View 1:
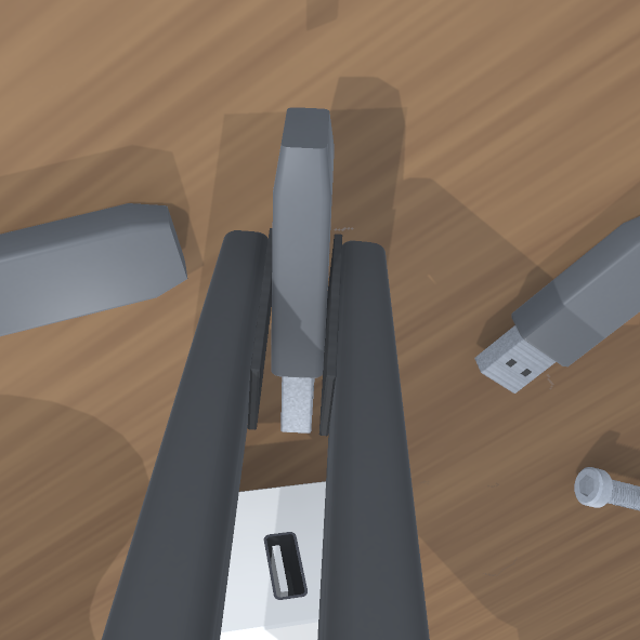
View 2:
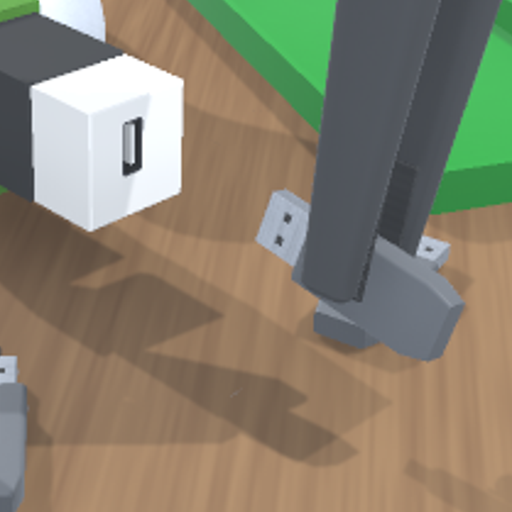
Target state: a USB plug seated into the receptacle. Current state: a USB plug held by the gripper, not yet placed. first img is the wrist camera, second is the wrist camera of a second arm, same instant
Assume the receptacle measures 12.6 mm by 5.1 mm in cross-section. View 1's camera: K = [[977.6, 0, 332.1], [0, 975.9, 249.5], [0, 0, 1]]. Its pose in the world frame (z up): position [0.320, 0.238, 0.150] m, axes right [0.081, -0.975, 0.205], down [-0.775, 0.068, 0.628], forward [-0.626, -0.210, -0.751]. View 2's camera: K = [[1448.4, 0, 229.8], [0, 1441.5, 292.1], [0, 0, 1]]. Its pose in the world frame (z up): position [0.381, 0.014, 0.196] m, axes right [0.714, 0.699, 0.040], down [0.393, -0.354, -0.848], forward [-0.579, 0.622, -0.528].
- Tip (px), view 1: x=298, y=407
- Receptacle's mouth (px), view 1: x=285, y=564
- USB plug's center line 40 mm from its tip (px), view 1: x=304, y=175
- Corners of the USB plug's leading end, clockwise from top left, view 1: x=286, y=382, x=314, y=384, x=310, y=434, x=280, y=433
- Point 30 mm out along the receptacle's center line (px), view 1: x=294, y=459
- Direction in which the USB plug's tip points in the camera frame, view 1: [-0.04, 0.86, 0.51]
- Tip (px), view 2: x=270, y=214
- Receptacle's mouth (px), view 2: x=132, y=147
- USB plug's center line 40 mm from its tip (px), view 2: x=417, y=313
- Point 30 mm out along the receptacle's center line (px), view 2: x=227, y=193
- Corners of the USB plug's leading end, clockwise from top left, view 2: x=272, y=190, x=286, y=188, x=267, y=238, x=254, y=240
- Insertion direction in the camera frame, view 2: [-0.71, -0.39, 0.58]
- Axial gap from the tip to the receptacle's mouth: 42.4 mm
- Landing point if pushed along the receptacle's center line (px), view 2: x=132, y=147
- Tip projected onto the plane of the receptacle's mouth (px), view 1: x=284, y=564

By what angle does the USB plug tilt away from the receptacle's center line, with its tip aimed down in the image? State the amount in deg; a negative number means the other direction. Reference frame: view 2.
-7

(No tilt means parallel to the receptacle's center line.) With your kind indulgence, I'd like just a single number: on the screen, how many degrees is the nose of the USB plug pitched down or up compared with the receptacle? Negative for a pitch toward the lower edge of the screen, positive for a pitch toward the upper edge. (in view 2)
+7°

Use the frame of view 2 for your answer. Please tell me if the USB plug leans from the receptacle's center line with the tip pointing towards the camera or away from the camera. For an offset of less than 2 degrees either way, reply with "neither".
Towards

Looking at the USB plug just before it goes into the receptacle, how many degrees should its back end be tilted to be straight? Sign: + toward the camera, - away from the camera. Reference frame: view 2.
+5°

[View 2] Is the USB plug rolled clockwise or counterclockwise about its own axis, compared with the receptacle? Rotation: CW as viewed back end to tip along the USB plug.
Clockwise

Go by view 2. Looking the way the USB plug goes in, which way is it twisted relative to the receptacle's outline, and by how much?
Clockwise, 14°
